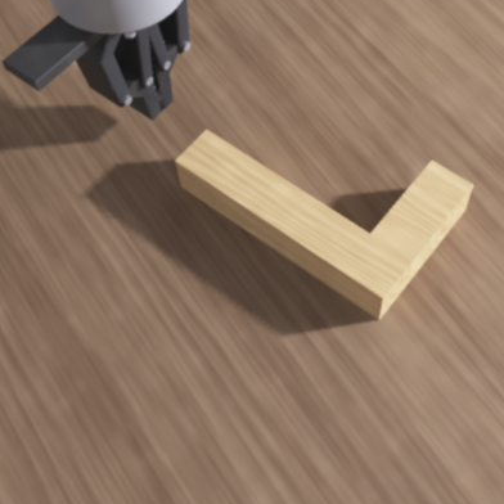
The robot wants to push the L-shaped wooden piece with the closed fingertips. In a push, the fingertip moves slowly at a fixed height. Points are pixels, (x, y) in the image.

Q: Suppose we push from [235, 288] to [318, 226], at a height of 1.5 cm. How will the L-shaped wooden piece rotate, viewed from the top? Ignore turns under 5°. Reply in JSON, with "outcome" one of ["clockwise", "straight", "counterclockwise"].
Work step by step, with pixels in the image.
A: In the image, it goes mostly right.
The center of mass is at [329, 221].
The push's line passes through the center of mass.
Pushing right, through the center of mass, slides it with almost no turn.
Answer: {"outcome": "straight"}
